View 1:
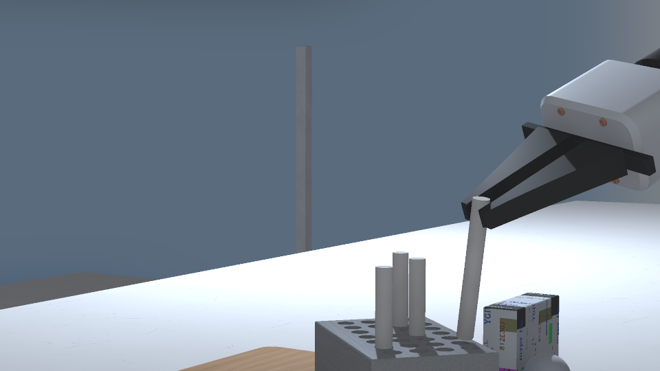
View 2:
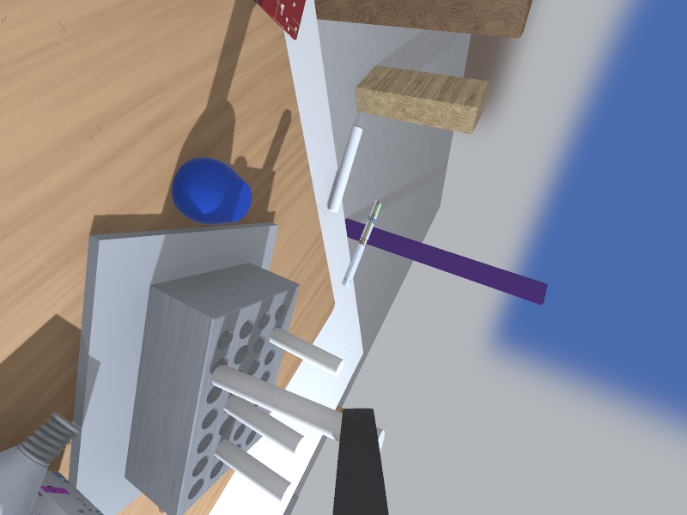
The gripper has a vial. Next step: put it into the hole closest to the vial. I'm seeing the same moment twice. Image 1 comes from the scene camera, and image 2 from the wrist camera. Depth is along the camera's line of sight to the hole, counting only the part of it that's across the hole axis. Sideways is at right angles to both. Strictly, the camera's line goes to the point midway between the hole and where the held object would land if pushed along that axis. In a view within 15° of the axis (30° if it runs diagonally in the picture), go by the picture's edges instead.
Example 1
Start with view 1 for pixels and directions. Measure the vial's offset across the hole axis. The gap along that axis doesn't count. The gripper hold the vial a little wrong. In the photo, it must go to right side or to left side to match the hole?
Left side

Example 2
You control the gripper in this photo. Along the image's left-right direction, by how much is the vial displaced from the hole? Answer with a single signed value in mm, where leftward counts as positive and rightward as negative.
-2.5 mm

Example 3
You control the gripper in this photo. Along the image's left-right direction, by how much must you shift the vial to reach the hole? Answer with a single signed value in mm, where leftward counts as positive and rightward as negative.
+2.5 mm

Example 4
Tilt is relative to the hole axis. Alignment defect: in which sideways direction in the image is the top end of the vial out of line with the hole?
Right

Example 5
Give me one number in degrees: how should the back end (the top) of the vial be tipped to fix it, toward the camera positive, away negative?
-8.3°

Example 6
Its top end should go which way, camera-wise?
Away from the camera.

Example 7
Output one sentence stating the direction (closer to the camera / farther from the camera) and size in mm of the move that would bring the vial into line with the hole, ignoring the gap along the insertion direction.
Move it 2.4 mm closer to the camera.

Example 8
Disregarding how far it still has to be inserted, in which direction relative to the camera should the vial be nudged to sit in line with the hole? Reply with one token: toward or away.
toward
